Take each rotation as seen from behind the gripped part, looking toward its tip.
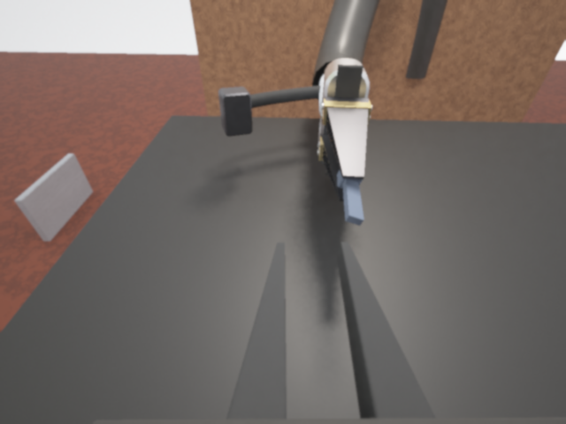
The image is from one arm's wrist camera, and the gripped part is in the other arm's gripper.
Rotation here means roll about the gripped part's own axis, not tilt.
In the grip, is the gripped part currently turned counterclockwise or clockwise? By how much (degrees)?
Counterclockwise, 17°
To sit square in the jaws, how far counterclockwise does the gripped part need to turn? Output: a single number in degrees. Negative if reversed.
-17
